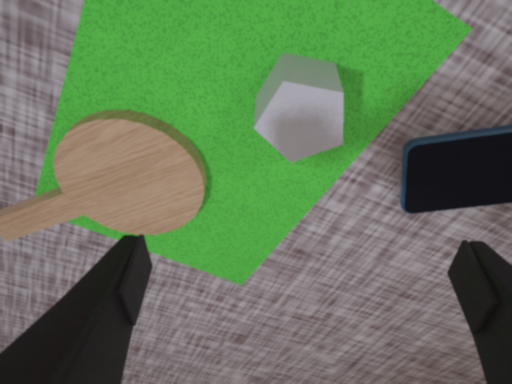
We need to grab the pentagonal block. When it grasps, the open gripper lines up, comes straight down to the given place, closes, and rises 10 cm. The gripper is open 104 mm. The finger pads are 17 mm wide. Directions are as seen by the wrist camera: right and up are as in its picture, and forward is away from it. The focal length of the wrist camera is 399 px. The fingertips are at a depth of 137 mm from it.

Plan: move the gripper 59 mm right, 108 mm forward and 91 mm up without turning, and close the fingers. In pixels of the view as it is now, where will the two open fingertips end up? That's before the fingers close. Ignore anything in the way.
(291, 77) and (462, 77)

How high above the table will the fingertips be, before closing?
20 mm

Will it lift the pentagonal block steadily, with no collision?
No

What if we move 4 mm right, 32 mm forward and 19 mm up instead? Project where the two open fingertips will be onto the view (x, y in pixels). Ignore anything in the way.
(177, 195) and (425, 199)

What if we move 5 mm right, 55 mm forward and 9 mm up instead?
(188, 214) and (405, 218)

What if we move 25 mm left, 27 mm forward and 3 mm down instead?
(105, 248) and (358, 252)

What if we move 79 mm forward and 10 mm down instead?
(187, 248) and (380, 251)

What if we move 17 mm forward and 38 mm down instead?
(160, 342) and (431, 349)

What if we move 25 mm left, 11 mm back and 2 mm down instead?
(62, 263) and (391, 269)

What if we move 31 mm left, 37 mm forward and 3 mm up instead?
(100, 231) and (338, 235)
